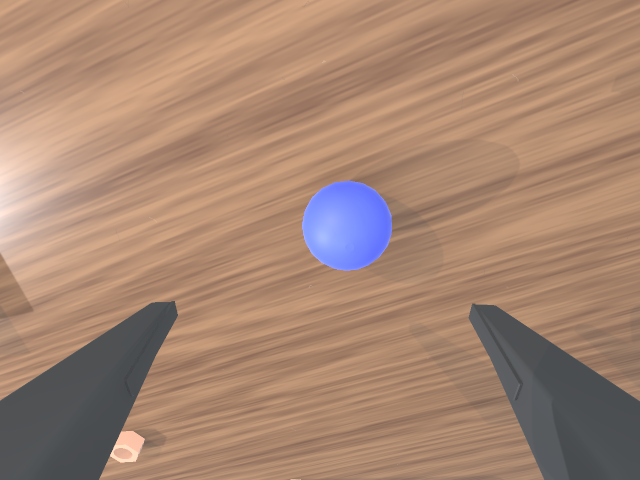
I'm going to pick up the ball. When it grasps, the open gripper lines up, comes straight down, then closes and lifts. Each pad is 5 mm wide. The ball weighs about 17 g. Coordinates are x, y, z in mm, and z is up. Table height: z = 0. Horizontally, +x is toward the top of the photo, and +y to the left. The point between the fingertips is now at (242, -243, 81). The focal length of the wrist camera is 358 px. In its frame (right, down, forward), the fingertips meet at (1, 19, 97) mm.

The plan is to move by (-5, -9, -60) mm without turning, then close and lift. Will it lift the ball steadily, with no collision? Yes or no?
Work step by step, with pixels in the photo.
Open fingertips: (251, 228) and (437, 229)
Their height above the table: 21 mm
Way in: clear.
The fingers overlap it by 17 mm from their tips.
Width at the pads: 37 mm
Once gripped, the pads press on it about 10° from head-on.
Weight: about 17 g
Center of mass: (346, 225), 1 mm horizontally from the middle of where it's gripped
The pads can hold that.
Answer: Yes

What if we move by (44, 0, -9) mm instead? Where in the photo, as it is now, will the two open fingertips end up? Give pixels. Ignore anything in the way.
(155, 137) and (492, 138)

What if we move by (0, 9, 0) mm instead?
(141, 307) and (434, 310)

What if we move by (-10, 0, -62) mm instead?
(232, 235) and (414, 237)

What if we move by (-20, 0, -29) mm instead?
(215, 301) and (430, 302)
